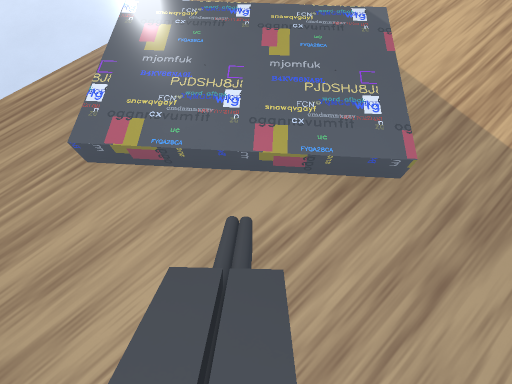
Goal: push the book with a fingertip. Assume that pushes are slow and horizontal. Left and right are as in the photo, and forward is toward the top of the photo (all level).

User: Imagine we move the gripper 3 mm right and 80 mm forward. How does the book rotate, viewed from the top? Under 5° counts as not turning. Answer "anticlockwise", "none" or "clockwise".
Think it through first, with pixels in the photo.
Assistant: The push goes from (239, 235) to (246, 109).
In the photo, it goes mostly up.
The center of mass is at (248, 78).
The push's line passes through the center of mass.
Pushing up, through the center of mass, slides it with almost no turn.
Answer: none
